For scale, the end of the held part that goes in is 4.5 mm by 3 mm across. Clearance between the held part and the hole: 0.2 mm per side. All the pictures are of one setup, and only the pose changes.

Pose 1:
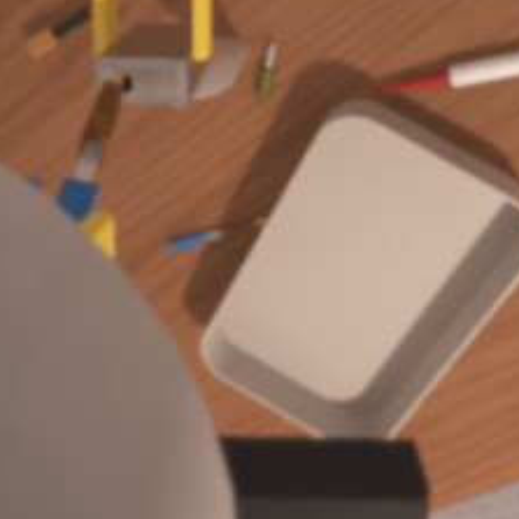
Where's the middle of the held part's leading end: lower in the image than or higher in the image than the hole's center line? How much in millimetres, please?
higher, 2.3 mm
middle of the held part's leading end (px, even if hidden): x=116, y=79
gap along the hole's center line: 3.7 mm

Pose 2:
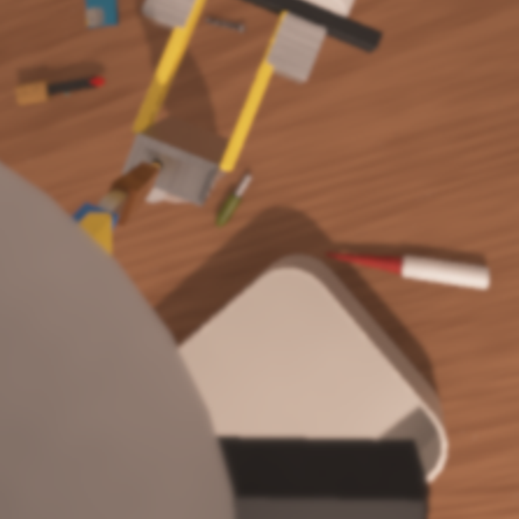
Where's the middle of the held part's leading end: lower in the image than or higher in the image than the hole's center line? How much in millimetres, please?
lower, 0.1 mm
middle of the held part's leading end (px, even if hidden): x=154, y=169
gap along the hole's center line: 2.5 mm

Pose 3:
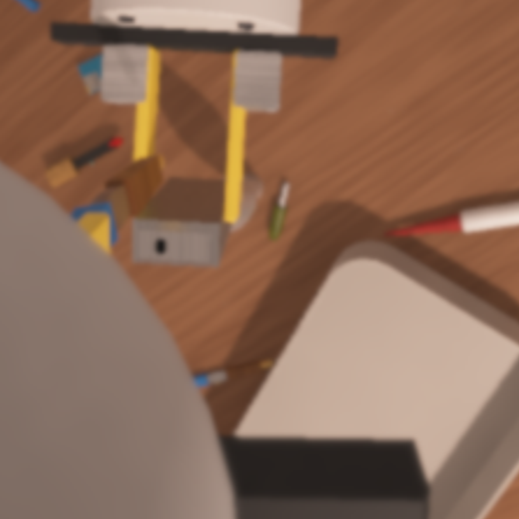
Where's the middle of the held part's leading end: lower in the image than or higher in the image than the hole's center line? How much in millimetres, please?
higher, 24.8 mm
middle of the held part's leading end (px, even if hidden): x=159, y=161
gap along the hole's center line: 0.6 mm

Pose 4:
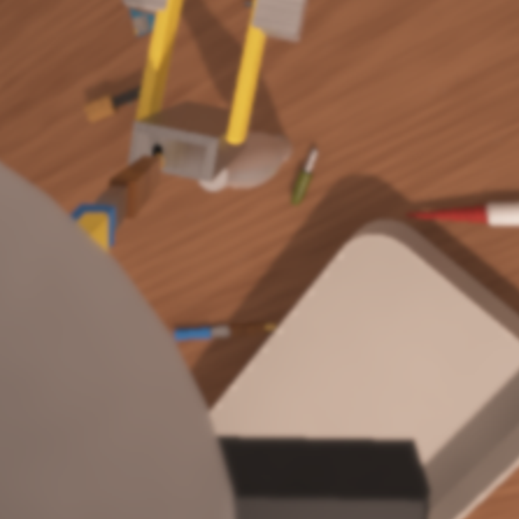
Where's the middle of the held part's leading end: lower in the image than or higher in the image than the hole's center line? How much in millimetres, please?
lower, 2.0 mm
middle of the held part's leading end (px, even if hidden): x=159, y=161
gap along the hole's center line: 3.3 mm

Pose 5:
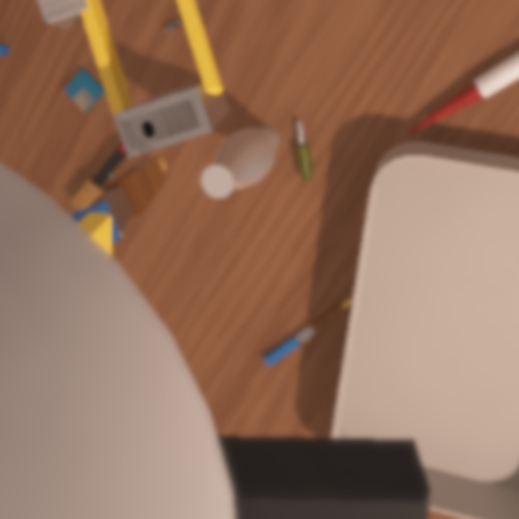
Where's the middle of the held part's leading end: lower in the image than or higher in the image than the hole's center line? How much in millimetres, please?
lower, 9.6 mm
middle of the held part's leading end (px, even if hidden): x=160, y=163
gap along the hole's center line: 0.2 mm

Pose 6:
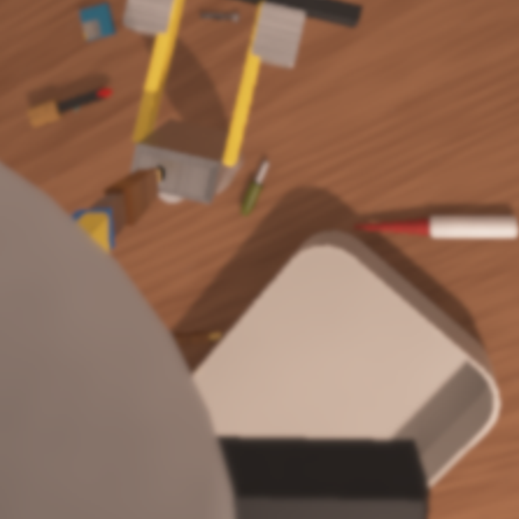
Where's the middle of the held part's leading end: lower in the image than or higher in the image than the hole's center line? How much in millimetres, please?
higher, 1.2 mm
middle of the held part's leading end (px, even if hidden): x=156, y=175
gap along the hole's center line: 6.6 mm
